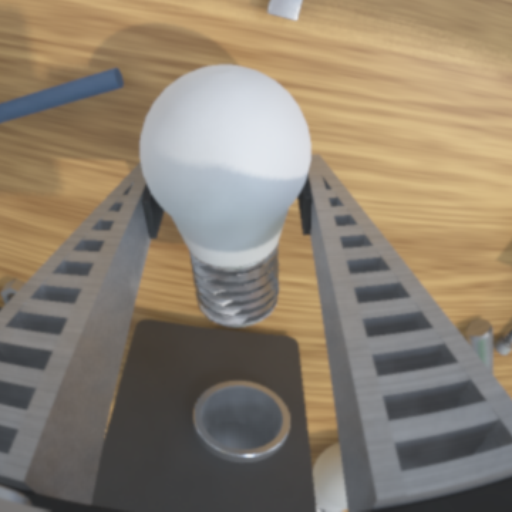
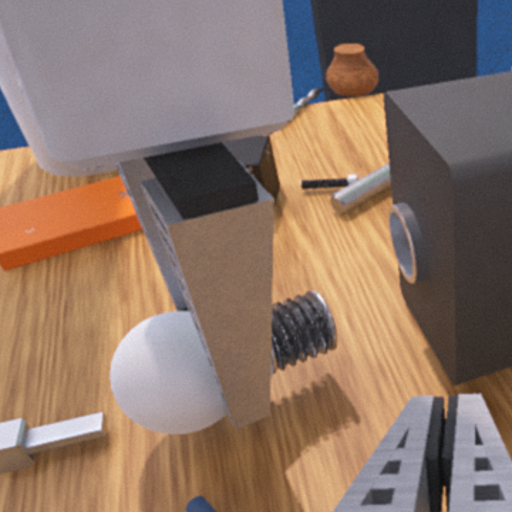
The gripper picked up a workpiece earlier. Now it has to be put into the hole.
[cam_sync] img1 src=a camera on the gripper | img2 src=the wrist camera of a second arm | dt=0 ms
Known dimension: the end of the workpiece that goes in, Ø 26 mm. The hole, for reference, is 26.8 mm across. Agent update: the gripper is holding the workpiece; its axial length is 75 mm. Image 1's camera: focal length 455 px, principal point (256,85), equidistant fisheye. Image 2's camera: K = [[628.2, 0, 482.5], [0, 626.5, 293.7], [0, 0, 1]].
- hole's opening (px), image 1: (242,416)
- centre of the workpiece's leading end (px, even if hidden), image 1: (238,298)
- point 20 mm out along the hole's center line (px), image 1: (251,382)
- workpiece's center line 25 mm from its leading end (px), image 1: (232,238)
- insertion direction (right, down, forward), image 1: [-0.15, 0.95, 0.27]
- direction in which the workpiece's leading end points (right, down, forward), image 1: [0.04, 0.94, 0.34]
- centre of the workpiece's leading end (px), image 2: (324,319)
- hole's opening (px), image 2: (401,244)
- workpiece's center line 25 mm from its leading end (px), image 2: (261,342)
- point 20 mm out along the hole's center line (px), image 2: (351,257)
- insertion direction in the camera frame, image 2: [0.90, -0.27, 0.34]
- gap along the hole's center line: 35.4 mm
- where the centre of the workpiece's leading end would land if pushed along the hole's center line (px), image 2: (409,295)
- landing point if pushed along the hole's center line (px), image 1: (225,366)
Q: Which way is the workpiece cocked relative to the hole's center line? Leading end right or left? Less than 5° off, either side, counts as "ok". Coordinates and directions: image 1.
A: right
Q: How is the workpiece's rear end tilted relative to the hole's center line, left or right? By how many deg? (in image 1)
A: 10.1° left
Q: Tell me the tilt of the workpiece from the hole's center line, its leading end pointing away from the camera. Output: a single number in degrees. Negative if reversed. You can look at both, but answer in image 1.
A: 5.6
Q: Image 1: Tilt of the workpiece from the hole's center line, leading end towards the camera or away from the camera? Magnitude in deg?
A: 5.6° away
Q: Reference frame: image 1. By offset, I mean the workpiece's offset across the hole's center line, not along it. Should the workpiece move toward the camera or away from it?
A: toward
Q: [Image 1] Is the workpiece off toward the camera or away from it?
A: away
